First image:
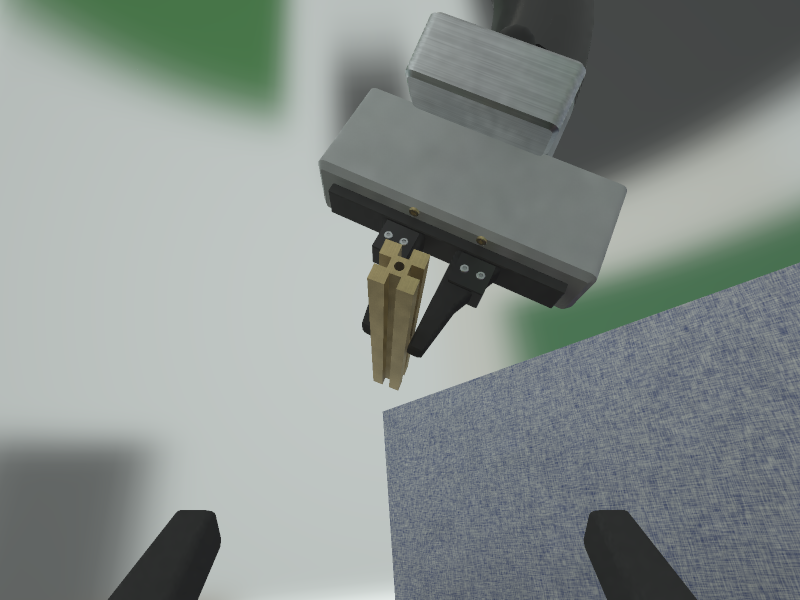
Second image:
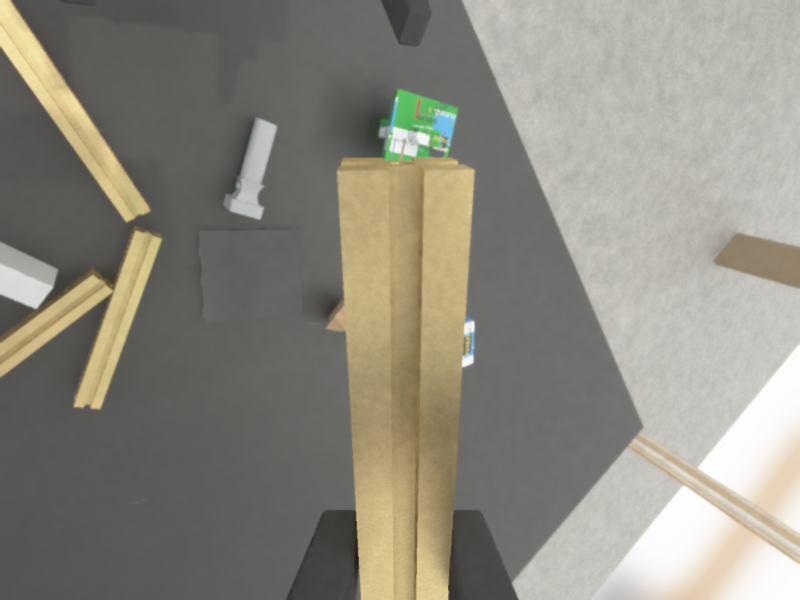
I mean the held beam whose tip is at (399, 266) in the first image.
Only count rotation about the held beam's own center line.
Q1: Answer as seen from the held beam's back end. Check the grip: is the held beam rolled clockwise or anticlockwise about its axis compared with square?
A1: clockwise

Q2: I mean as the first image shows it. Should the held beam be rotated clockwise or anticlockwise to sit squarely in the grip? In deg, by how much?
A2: clockwise, 4.4°

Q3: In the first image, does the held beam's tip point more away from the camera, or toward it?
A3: toward
